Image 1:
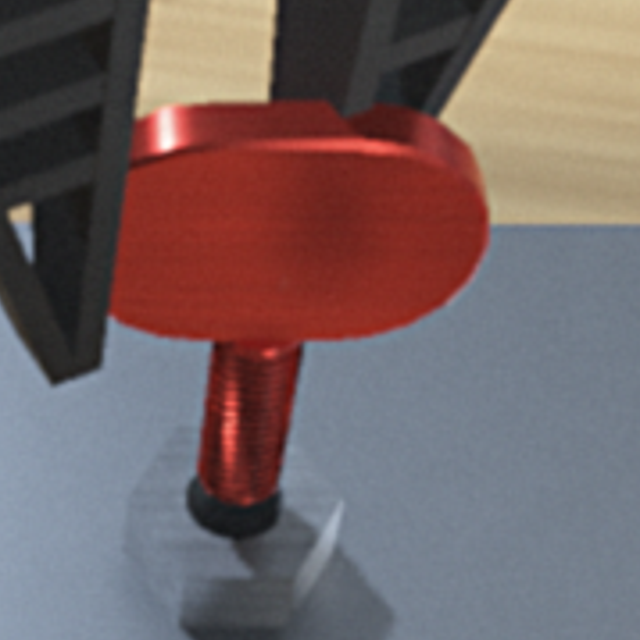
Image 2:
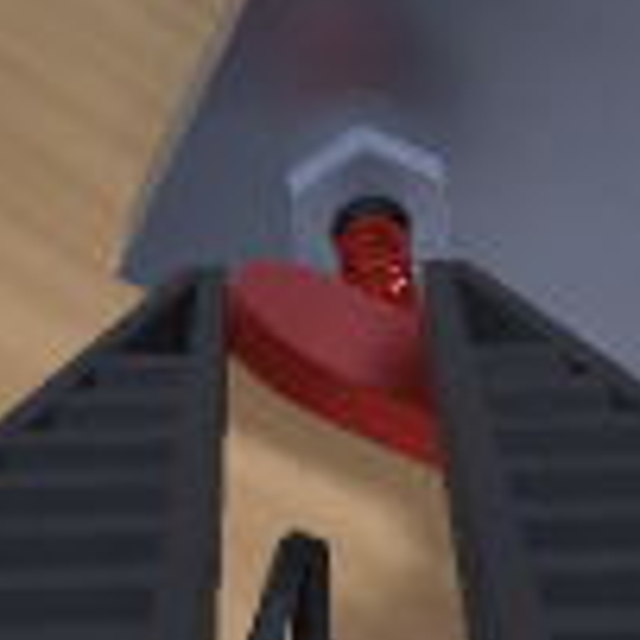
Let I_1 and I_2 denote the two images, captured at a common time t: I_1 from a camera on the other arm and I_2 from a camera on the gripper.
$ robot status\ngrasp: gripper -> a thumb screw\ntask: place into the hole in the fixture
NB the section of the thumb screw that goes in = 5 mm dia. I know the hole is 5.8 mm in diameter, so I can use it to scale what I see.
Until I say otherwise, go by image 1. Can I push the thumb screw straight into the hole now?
Yes. It's lined up and straight, so slide it straight in.
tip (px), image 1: (238, 472)
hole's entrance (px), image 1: (234, 499)
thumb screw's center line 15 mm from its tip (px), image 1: (264, 301)
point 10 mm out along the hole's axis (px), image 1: (250, 393)
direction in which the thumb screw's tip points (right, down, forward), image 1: [0.01, 0.57, 0.82]
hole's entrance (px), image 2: (371, 233)
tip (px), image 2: (373, 247)
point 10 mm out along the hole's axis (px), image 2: (378, 287)
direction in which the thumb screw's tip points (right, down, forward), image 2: [0.00, -0.19, 0.98]
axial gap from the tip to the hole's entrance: 2.7 mm
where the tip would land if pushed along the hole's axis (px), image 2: (371, 233)
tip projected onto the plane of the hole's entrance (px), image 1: (234, 499)
